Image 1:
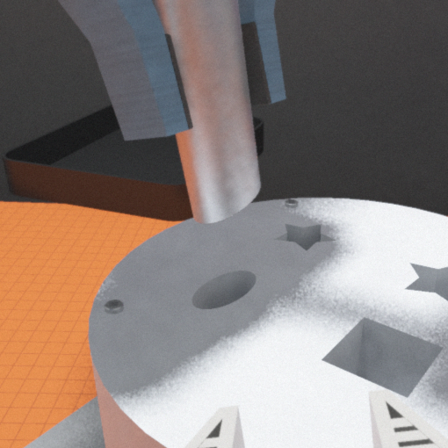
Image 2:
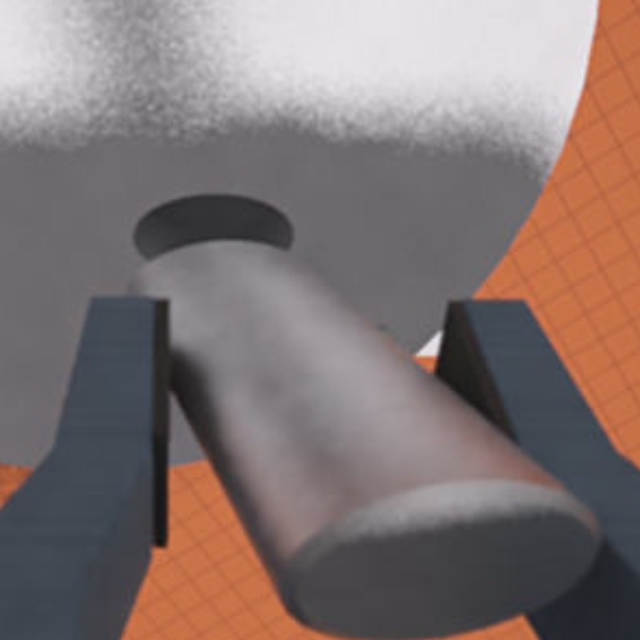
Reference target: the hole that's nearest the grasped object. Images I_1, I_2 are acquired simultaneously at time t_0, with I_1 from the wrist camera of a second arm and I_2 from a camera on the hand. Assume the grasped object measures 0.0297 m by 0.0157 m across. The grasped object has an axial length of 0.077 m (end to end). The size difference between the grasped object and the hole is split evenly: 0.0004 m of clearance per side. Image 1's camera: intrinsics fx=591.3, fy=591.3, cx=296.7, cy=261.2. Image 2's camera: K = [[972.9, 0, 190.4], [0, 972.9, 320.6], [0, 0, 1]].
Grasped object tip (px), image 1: (228,202)
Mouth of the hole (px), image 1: (225,288)
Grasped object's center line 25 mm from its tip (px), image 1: (217,134)
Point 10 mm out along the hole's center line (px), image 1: (224,264)
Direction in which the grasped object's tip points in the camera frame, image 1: [0.07, 0.76, 0.64]
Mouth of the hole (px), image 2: (213,236)
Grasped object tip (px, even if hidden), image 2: (218,287)
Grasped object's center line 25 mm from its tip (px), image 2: (266,346)
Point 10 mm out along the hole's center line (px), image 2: (215,252)
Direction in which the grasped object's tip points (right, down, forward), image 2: [-0.23, -0.34, 0.91]
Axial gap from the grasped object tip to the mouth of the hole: 34.5 mm
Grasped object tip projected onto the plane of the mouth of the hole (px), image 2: (210,227)
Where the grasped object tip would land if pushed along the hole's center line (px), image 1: (229,289)
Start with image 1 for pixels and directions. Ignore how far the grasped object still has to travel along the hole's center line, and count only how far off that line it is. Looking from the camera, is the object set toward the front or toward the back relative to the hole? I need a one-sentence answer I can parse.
It is set toward the front.
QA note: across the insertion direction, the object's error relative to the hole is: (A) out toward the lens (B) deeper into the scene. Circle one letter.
A
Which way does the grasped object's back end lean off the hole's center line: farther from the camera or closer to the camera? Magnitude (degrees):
10° closer
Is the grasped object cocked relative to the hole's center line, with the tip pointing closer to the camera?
No
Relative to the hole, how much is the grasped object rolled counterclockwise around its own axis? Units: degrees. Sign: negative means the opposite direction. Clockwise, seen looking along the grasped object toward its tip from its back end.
-1
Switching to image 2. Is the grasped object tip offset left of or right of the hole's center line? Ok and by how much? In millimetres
0.3 mm left
